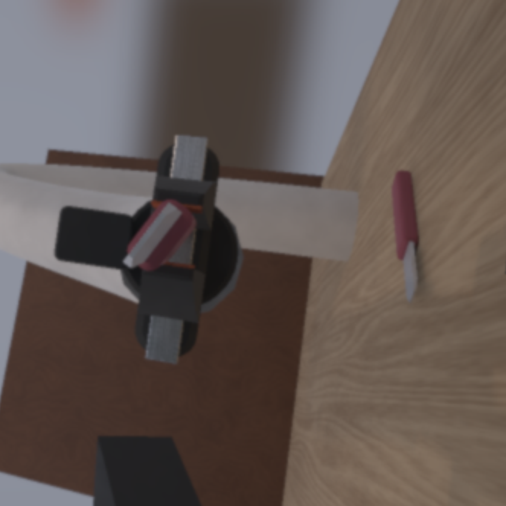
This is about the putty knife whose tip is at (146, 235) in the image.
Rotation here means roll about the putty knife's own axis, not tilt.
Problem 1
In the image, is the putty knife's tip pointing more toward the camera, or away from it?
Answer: toward
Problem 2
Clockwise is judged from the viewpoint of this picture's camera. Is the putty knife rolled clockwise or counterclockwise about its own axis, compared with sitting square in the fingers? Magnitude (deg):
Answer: clockwise, 30°
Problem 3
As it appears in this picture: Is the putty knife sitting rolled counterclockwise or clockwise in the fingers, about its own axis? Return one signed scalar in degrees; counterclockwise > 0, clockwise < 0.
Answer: -30
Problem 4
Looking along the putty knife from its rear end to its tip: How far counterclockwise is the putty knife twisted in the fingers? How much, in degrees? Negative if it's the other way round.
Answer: +30
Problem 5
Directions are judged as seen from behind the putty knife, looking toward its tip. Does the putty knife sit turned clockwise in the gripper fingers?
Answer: no
